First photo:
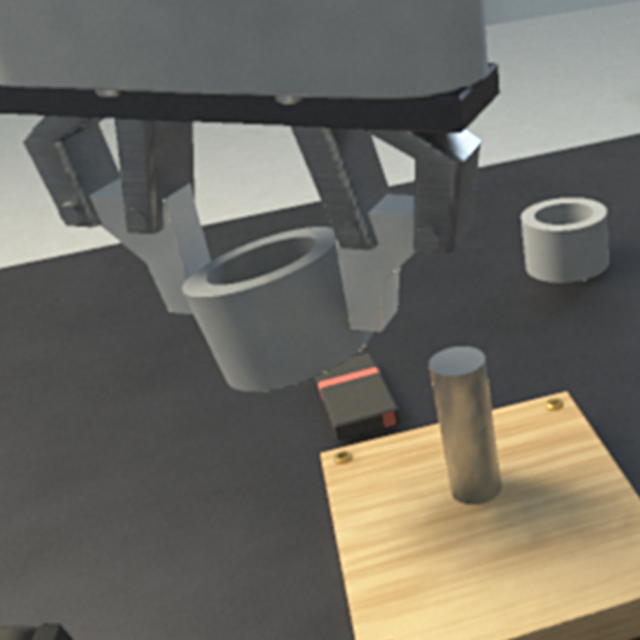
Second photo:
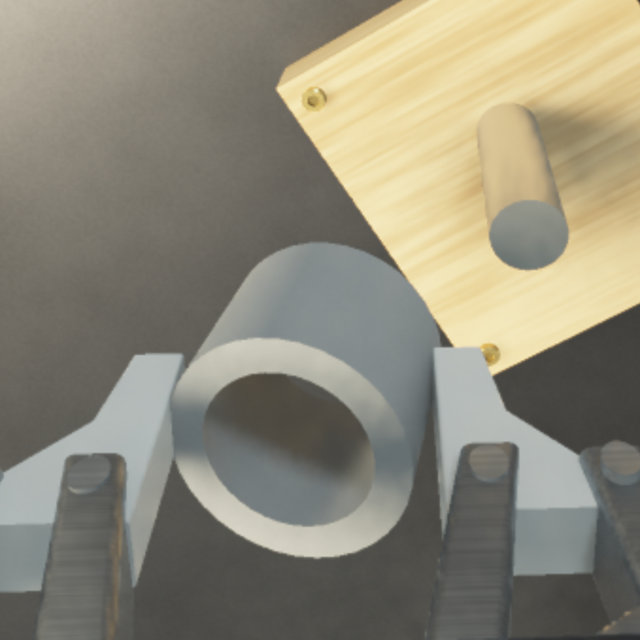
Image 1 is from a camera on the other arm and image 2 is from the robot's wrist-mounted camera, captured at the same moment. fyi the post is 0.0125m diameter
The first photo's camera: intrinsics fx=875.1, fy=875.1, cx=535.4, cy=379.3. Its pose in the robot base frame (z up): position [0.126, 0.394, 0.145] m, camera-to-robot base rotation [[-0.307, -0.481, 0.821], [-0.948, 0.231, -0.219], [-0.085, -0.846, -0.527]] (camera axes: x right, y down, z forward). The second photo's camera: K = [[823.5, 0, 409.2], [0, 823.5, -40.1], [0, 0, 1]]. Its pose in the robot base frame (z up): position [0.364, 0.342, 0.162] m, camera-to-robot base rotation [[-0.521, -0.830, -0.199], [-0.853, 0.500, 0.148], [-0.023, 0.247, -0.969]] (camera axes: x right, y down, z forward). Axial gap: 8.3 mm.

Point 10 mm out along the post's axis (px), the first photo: [450, 321]
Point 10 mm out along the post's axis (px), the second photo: [537, 275]

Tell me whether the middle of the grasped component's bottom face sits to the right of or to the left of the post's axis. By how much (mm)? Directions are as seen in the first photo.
32.2 mm left
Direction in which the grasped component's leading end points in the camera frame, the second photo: [0.20, -0.23, 0.95]
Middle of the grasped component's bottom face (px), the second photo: [335, 338]
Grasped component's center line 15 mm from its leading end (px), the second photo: [303, 413]
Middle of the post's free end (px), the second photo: [529, 235]
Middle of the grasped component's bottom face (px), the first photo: [301, 351]

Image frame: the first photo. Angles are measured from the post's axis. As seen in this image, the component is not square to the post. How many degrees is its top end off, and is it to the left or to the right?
9 degrees, to the left

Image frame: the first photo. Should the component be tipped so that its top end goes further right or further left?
right
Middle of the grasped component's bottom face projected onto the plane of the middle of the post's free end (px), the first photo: [310, 384]
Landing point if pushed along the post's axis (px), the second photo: [341, 303]

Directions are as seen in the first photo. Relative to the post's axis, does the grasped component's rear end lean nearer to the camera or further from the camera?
Further

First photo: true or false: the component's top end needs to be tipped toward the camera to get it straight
true
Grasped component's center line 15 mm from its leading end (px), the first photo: [274, 288]
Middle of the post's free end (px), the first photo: [456, 360]
